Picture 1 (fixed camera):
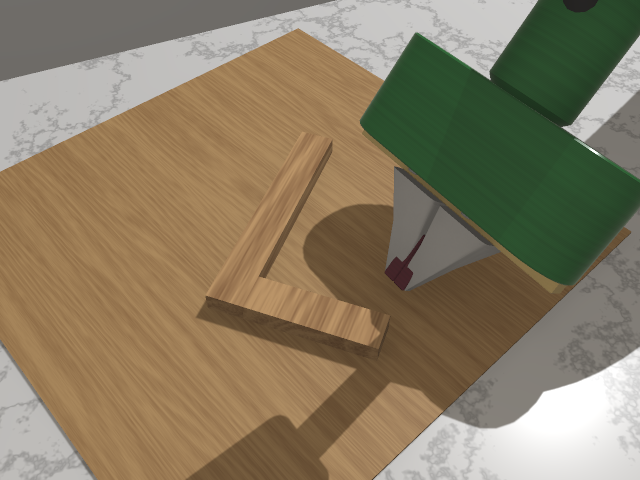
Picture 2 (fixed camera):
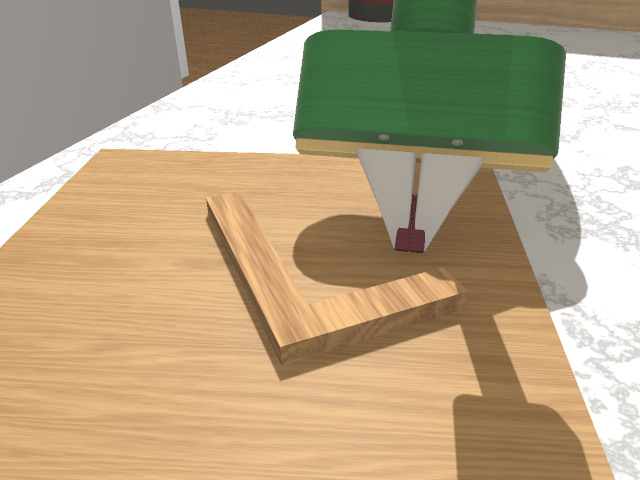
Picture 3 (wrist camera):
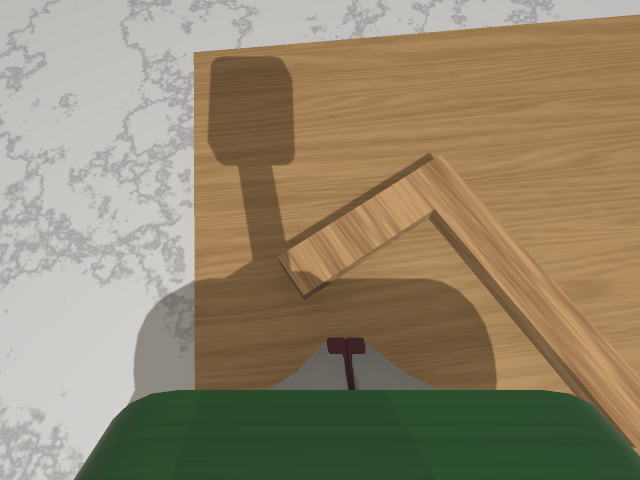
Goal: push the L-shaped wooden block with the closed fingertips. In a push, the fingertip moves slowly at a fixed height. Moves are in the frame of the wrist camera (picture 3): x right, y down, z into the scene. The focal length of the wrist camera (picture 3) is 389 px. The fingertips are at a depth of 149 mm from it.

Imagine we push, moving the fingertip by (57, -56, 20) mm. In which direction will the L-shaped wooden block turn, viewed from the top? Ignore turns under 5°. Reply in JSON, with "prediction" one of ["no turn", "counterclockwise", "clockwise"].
{"prediction": "clockwise"}
